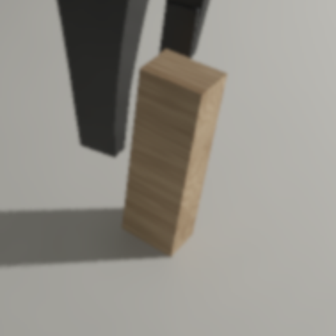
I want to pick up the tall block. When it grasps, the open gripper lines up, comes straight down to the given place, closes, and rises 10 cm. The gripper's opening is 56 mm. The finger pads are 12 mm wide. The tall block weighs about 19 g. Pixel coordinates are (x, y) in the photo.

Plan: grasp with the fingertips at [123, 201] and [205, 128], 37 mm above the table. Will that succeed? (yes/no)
yes
